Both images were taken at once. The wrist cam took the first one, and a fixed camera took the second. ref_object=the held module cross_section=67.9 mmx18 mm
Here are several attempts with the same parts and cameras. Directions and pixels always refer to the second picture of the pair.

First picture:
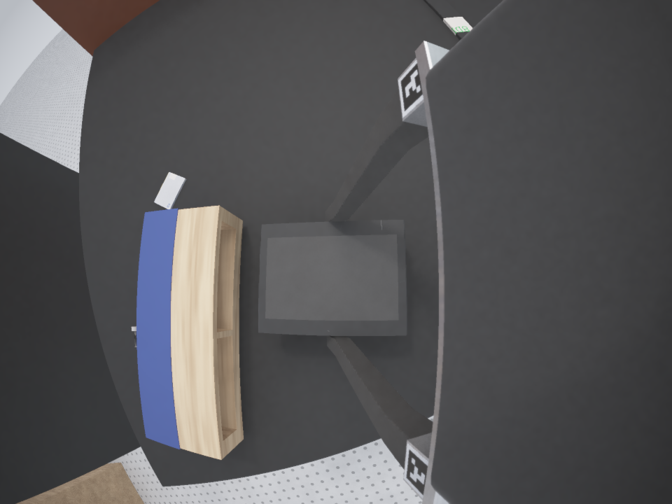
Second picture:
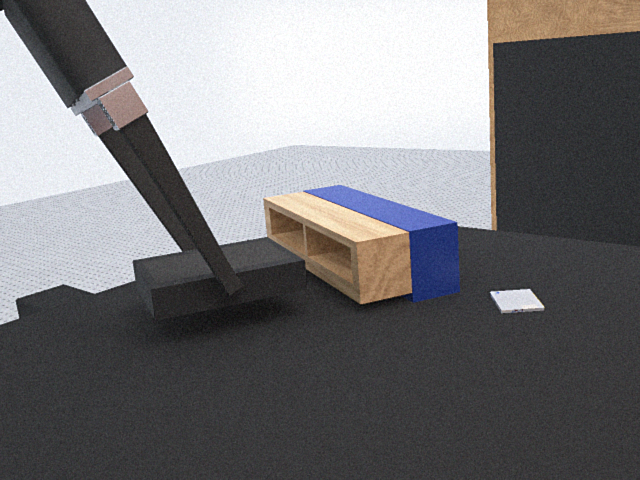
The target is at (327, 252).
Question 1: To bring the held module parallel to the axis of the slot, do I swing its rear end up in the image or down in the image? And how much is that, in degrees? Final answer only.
0°
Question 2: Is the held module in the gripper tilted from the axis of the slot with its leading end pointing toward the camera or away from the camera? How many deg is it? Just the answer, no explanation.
0°
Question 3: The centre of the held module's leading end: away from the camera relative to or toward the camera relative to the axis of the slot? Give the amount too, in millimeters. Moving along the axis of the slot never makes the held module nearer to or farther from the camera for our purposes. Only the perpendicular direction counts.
Away, 1.0 mm

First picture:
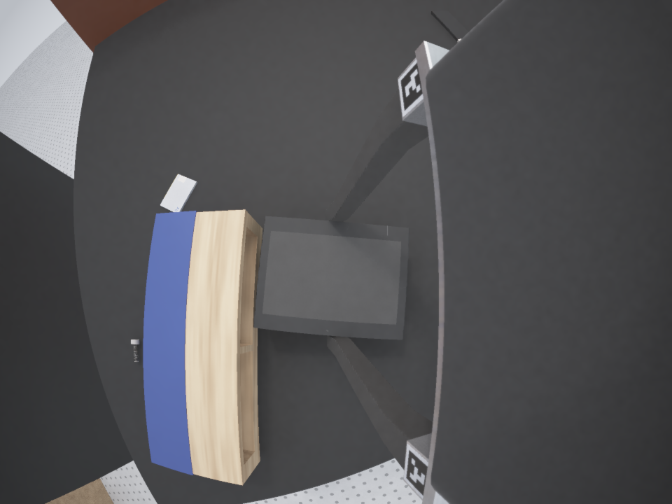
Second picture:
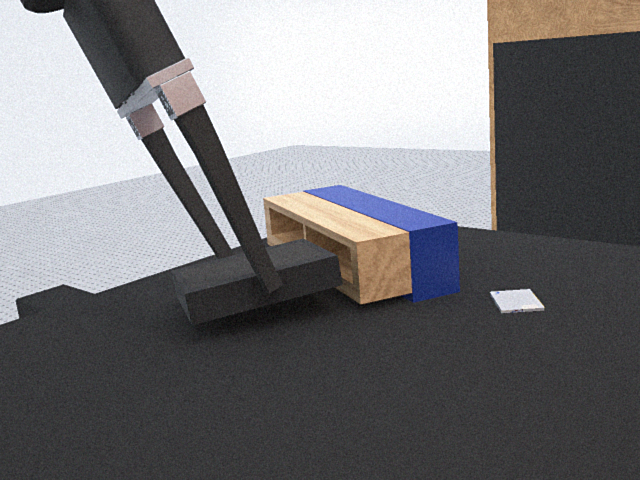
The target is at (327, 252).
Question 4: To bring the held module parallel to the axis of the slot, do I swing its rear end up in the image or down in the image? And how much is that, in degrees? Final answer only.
Up, 3°
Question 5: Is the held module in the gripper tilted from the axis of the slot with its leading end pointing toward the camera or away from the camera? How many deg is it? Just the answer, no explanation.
Toward, 5°
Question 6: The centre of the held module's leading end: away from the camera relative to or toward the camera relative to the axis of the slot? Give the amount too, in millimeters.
Toward, 9.2 mm

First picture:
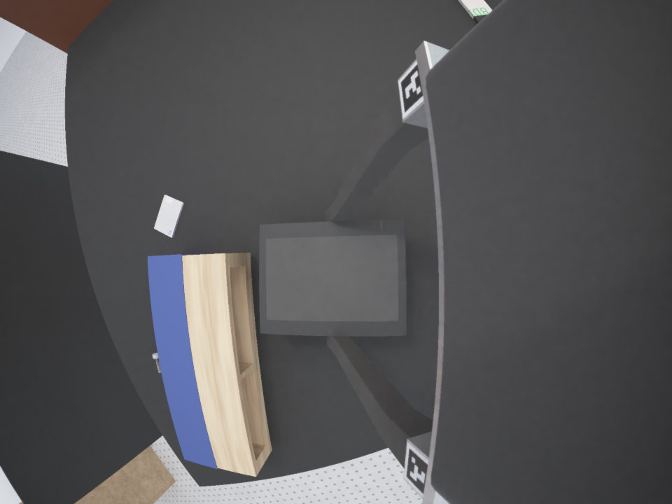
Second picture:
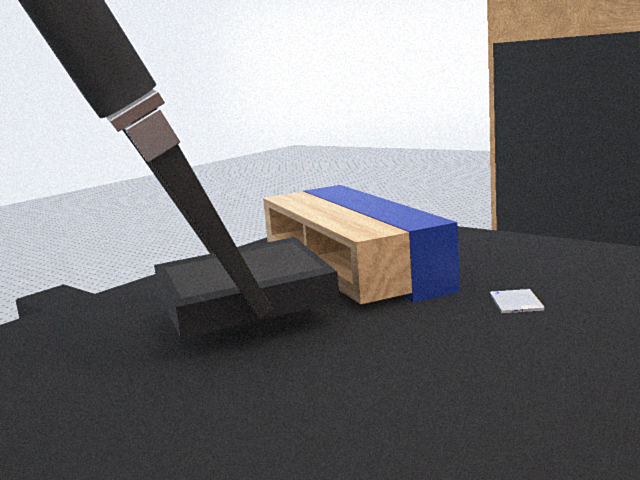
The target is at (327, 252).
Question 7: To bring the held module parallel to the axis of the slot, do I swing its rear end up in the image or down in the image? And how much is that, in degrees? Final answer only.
Up, 1°
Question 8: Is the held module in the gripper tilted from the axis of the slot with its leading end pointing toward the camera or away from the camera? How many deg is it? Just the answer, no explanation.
Toward, 2°
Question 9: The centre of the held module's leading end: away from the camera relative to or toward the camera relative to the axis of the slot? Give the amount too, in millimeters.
Toward, 26.7 mm

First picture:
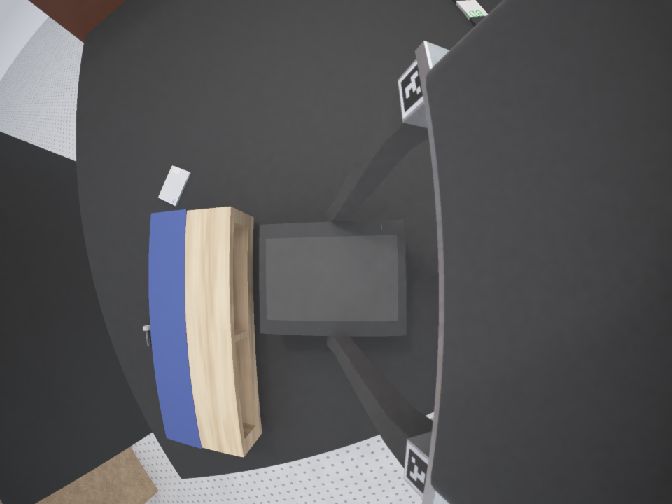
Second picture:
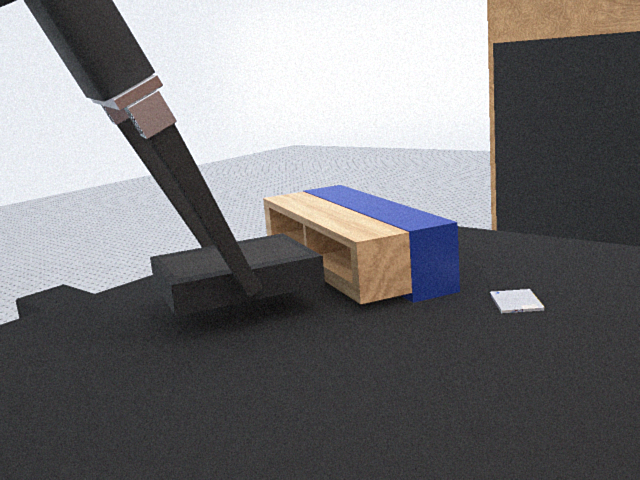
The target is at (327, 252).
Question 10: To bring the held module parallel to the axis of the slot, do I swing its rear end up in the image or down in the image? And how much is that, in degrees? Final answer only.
0°
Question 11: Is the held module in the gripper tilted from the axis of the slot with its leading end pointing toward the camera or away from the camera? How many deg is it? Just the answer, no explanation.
0°
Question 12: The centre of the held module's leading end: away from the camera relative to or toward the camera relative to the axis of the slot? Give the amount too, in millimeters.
0.0 mm

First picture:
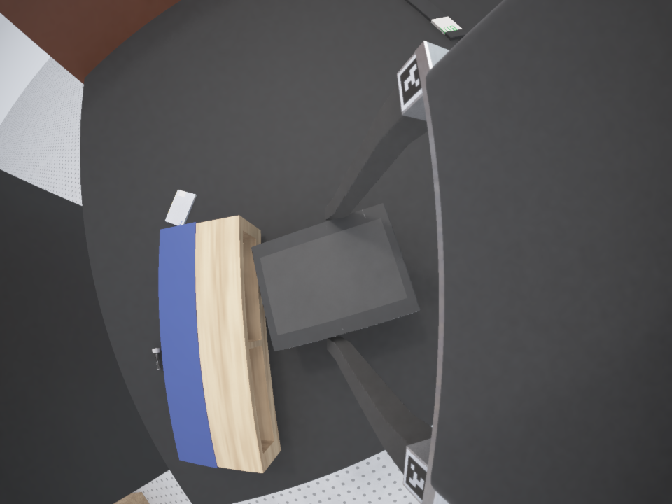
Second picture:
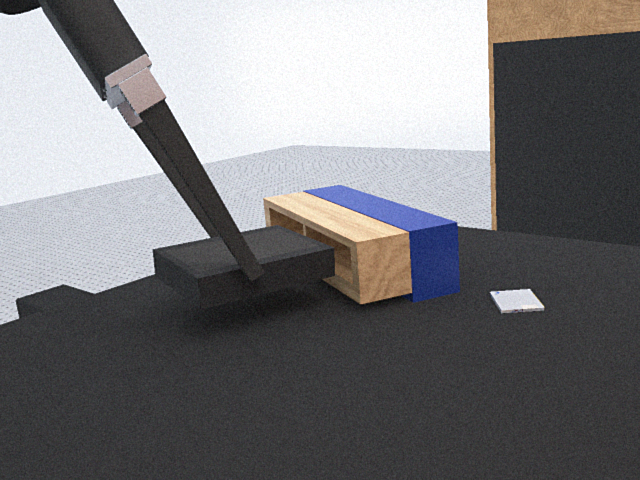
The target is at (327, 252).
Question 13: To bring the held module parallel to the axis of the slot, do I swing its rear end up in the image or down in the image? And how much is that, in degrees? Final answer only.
Up, 2°
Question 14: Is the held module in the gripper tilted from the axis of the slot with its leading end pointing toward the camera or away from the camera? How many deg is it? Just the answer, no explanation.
Away, 11°
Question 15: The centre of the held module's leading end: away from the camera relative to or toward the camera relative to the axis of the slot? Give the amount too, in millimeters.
Away, 8.1 mm

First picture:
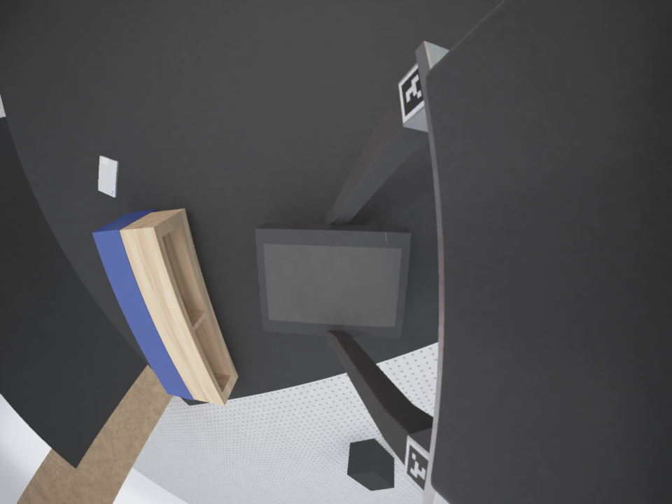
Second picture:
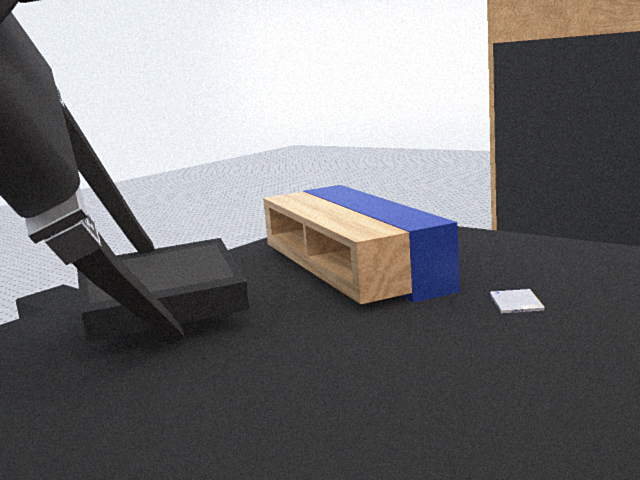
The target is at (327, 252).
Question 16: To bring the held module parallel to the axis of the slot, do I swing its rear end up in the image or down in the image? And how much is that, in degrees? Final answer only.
Down, 1°
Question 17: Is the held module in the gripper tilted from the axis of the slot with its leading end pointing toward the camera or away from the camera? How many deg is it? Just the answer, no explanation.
Toward, 4°
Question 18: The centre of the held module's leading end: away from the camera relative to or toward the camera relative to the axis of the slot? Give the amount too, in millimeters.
Toward, 0.5 mm
